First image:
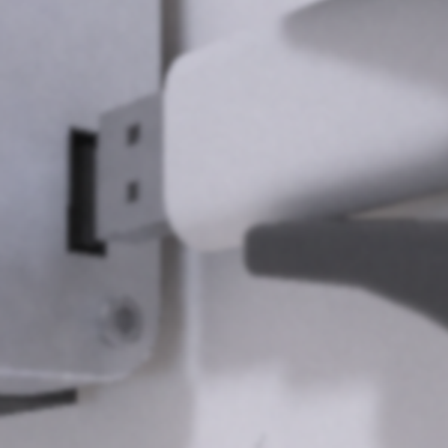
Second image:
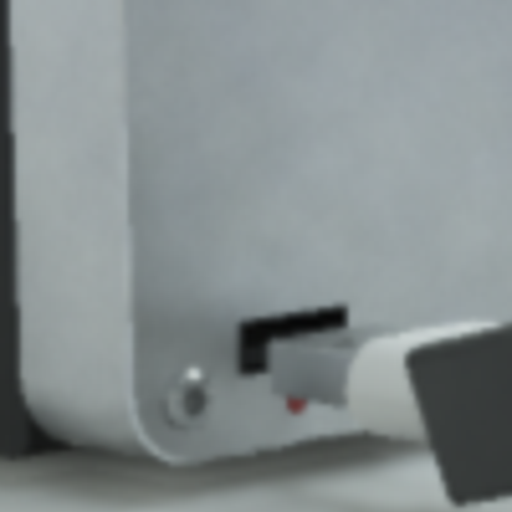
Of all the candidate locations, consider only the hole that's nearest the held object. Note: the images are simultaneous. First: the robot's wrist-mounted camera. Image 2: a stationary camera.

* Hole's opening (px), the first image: (87, 192)
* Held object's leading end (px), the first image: (115, 179)
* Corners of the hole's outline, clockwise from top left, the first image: (68, 125), (109, 134), (107, 258), (65, 252)
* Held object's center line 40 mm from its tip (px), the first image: (438, 72)
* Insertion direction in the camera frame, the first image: [-0.70, 0.21, 0.68]
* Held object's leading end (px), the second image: (322, 358)
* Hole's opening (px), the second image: (293, 340)
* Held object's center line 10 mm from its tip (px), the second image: (406, 372)
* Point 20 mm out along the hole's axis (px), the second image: (461, 368)
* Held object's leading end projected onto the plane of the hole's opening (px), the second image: (301, 354)
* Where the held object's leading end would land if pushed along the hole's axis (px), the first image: (99, 185)

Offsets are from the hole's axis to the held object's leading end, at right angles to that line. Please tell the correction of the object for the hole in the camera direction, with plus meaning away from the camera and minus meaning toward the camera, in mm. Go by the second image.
-1 mm

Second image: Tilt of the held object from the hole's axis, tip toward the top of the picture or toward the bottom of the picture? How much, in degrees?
0°

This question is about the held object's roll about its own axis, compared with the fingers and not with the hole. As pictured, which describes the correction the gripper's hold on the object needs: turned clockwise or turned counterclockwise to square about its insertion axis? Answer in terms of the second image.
It needs to be turned counterclockwise.

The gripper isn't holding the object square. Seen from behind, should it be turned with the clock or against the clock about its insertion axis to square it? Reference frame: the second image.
It should be turned against the clock.

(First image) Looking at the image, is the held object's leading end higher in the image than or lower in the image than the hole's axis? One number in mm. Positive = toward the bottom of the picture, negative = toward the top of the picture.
0
